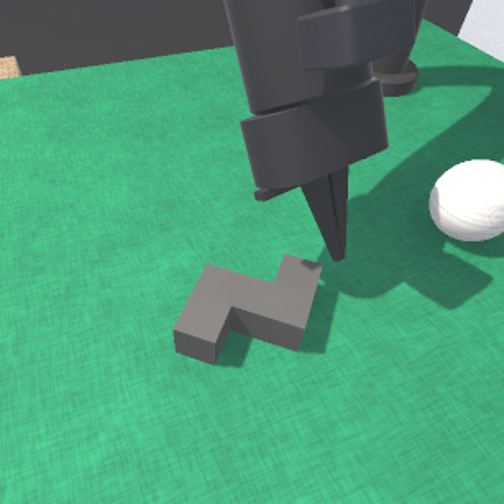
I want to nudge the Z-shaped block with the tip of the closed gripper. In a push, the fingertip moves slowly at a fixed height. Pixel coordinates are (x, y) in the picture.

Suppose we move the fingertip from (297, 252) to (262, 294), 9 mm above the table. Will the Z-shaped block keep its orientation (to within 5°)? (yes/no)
yes
